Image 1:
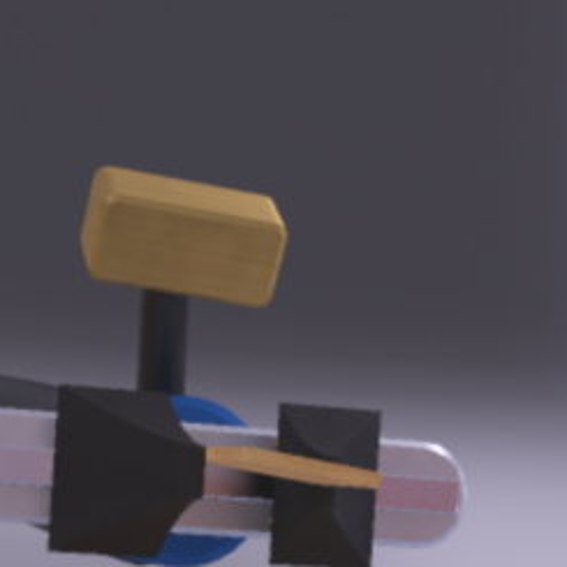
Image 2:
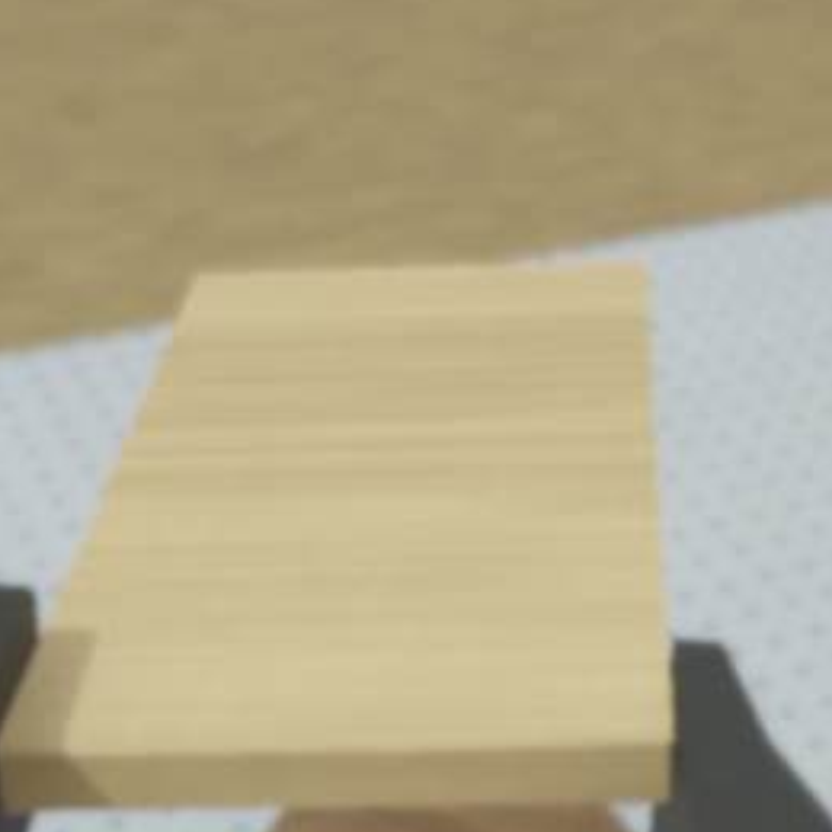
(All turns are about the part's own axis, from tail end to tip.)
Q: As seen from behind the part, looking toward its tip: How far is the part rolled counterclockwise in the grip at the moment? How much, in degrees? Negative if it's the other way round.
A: 6.8

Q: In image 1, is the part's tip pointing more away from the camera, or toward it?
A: Toward

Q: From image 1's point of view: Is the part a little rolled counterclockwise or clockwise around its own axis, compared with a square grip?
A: Clockwise

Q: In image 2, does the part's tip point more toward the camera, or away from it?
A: Away
